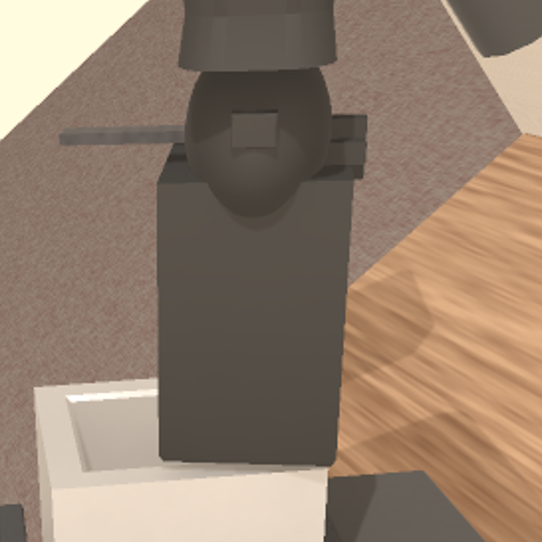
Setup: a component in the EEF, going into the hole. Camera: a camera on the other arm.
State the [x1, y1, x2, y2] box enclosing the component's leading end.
[163, 399, 331, 466]
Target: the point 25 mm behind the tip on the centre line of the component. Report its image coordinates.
(259, 59)
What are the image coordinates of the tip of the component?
(249, 430)
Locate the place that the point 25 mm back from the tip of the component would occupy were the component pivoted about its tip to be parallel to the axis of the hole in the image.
(259, 59)
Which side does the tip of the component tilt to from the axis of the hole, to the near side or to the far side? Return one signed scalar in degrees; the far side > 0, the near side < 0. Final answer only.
0
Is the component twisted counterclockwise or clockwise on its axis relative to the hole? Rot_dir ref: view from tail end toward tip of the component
clockwise
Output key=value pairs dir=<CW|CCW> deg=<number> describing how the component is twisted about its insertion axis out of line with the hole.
dir=CW deg=14
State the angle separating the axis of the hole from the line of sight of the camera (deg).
66 degrees
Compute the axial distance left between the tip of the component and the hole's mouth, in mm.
1 mm
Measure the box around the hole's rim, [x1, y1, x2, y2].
[70, 384, 278, 469]
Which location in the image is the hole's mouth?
(168, 424)
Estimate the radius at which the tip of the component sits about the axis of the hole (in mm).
6 mm
